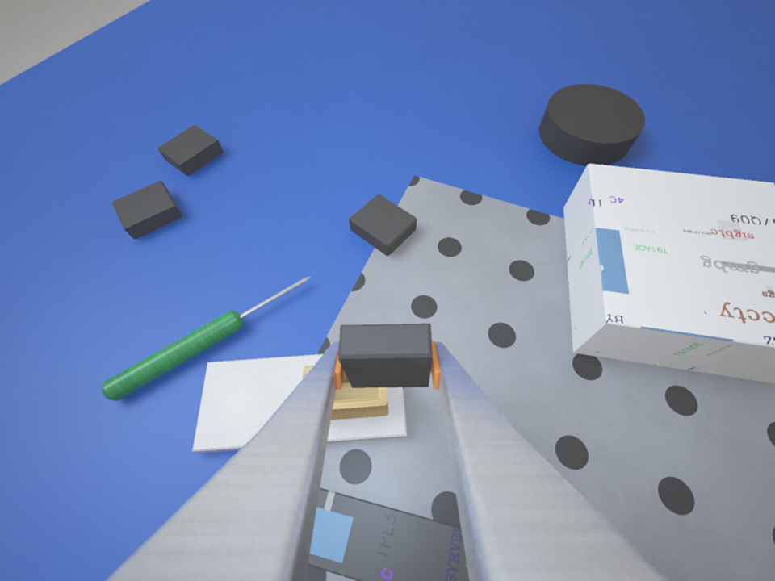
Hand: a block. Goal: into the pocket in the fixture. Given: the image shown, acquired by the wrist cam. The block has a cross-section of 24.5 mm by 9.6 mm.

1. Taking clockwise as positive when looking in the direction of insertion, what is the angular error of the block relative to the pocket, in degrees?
4°

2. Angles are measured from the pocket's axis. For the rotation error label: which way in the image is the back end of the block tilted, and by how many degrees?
Left, 2°

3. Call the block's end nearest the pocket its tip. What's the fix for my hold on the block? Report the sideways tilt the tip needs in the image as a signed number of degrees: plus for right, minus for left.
-2°

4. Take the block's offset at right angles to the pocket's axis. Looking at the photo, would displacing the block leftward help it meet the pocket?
Yes

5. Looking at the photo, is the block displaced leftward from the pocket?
No

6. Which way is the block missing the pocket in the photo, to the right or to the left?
It's missing it to the right.

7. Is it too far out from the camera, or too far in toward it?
Too far in toward the camera, 7.1 mm.
